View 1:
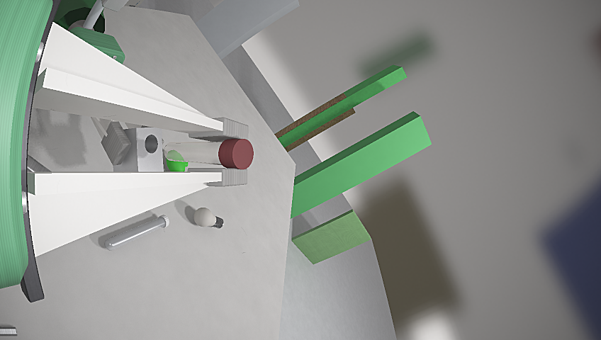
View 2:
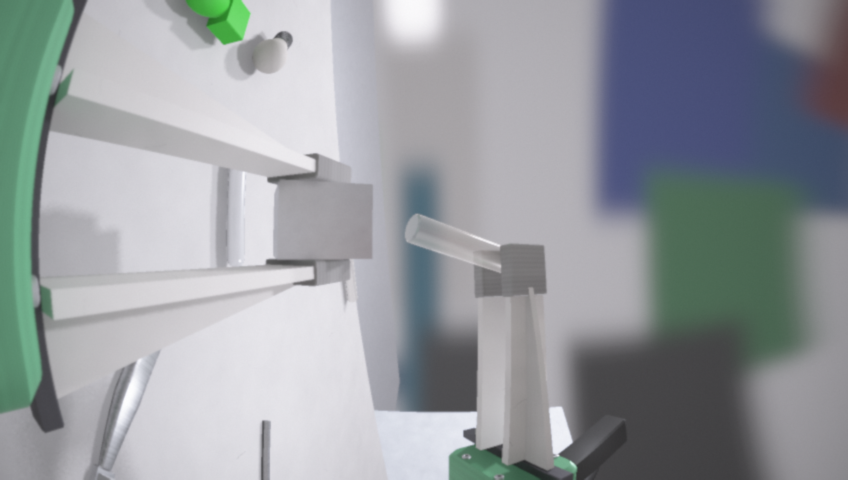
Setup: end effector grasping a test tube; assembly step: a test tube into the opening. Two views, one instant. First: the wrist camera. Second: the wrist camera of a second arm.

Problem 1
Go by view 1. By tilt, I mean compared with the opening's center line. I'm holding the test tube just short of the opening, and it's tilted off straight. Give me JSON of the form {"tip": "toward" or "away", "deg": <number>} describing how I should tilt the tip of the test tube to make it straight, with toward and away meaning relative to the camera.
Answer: {"tip": "toward", "deg": 17}
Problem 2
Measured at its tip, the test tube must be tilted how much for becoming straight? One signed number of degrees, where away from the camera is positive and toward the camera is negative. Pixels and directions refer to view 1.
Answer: -17°
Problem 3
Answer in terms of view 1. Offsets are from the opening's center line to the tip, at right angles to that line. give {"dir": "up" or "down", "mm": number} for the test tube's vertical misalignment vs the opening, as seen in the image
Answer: {"dir": "down", "mm": 6.4}
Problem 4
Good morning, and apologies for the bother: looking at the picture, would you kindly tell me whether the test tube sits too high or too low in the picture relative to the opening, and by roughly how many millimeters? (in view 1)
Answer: Too low, by 6.4 mm
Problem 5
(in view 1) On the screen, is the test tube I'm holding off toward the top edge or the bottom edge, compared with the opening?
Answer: bottom
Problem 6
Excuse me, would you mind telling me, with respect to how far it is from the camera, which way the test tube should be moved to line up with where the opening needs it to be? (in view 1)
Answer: Farther from the camera
